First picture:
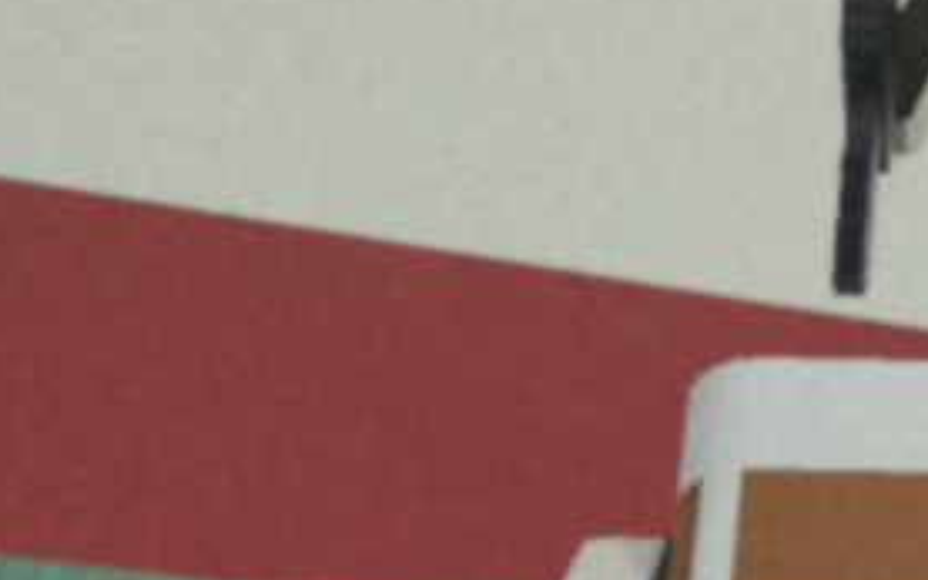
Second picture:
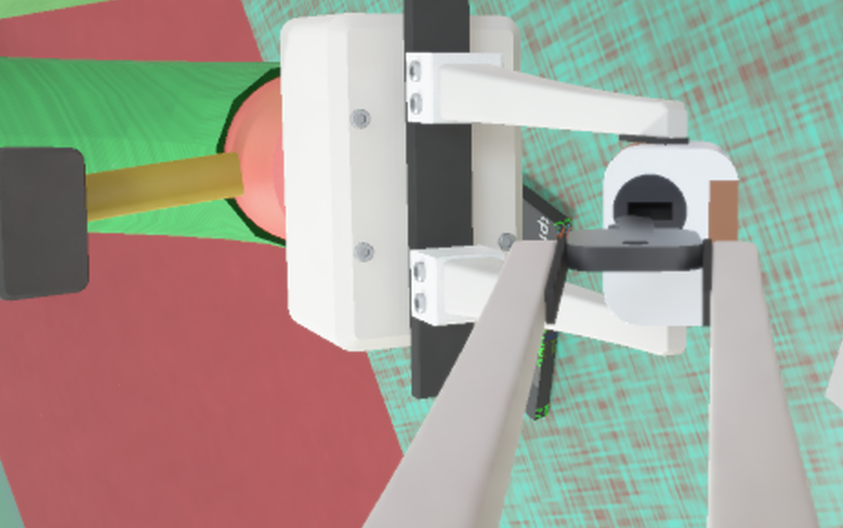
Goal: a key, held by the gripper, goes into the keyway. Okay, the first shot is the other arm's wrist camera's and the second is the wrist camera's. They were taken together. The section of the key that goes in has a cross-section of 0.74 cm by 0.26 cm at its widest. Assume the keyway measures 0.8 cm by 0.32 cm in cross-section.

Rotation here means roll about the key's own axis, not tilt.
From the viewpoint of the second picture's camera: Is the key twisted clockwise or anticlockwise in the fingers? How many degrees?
0°
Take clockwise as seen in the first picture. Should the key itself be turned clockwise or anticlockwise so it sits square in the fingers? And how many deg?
0°
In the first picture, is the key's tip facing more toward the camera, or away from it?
Toward
